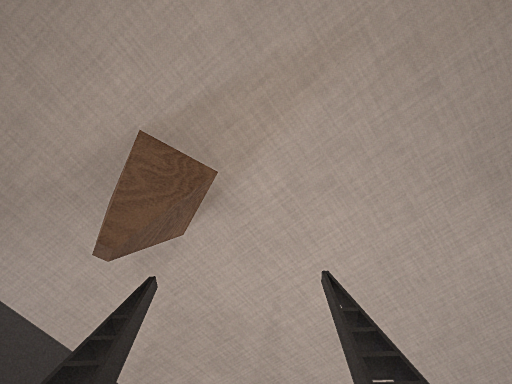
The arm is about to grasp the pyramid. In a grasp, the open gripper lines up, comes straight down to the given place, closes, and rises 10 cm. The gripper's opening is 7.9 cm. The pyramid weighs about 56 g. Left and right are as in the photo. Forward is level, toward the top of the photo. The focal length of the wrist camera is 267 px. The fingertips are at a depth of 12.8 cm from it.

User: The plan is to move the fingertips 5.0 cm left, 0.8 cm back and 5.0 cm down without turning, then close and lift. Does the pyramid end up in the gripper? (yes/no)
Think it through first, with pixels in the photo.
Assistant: Open fingertips: [107, 240] and [226, 236]
Their height above the table: 1.8 cm
Way in: clear.
The fingers overlap it by 0.7 cm from their tips.
They meet a corner or a slope.
That's too steep for friction to hold.
Answer: no
